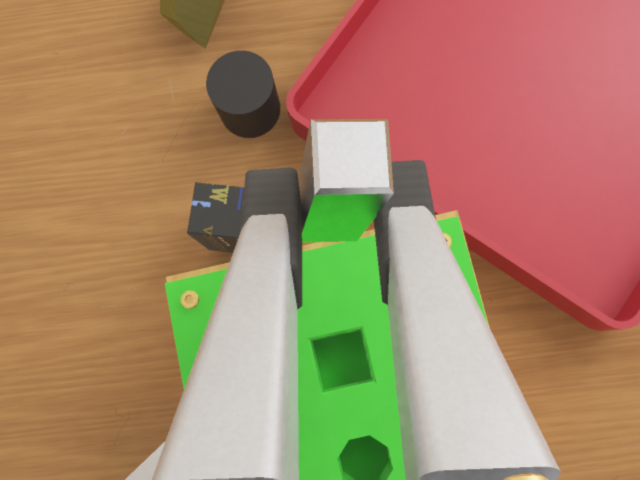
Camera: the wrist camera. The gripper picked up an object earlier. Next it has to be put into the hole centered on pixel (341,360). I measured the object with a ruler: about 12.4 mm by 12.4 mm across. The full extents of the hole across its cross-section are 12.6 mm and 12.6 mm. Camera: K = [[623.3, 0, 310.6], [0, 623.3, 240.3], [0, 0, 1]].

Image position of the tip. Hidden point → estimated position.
(326, 214)
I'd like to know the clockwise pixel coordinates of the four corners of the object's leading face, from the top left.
(300, 191), (349, 190), (352, 238), (302, 239)
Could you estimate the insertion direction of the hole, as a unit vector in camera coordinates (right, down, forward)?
[0.05, 0.18, 0.98]
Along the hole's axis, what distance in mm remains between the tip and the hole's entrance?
Hard to tell when looking along the axis: roughly 16 to 32 mm. A side view would help.
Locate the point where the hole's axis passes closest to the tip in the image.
(341, 361)
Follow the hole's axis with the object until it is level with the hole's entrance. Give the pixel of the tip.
(328, 232)
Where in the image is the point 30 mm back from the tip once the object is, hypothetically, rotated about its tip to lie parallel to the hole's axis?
(321, 175)
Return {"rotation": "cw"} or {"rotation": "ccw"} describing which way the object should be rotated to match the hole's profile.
{"rotation": "ccw"}
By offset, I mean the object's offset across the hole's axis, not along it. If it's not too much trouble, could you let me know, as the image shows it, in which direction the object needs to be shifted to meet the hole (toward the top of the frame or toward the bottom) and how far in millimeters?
Toward the bottom of the frame, 30.9 mm
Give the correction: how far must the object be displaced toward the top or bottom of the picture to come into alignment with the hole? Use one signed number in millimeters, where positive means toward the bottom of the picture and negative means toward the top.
+30.9 mm
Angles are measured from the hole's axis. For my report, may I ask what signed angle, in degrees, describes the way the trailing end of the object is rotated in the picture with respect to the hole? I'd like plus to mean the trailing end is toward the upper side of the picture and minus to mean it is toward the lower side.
+2°
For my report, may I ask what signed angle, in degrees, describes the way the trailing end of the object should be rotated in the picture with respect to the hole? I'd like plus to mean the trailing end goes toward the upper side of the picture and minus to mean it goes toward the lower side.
-2°
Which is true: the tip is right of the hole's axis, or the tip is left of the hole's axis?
left
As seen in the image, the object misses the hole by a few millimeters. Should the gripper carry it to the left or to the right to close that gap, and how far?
To the right, 2.9 mm
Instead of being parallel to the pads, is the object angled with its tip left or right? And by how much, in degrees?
left, 8 degrees
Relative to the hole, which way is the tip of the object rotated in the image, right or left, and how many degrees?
Left, 8 degrees
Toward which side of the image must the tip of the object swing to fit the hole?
Right
